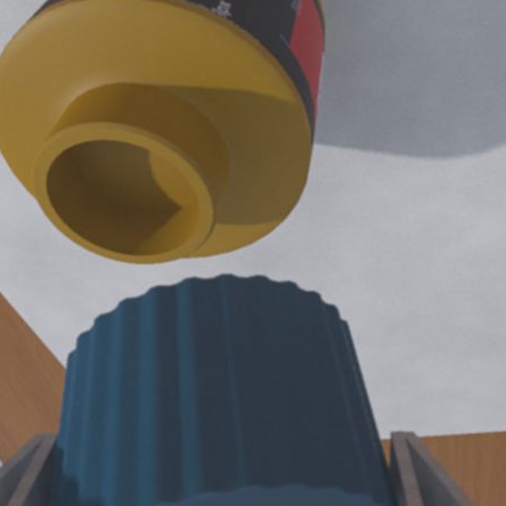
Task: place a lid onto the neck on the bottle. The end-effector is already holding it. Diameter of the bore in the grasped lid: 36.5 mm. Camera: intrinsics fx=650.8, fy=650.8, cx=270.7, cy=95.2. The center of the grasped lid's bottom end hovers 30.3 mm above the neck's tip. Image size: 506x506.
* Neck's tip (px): [122, 201]
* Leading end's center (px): [213, 366]
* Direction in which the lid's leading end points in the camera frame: [-0.15, -0.58, 0.80]
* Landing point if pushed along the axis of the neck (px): [246, 217]
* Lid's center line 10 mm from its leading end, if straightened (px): [198, 434]
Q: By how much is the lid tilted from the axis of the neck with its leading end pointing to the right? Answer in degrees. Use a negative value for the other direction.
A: -15
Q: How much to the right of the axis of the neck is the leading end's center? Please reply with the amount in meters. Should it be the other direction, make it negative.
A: 0.023
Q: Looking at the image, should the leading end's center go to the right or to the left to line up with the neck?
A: Left
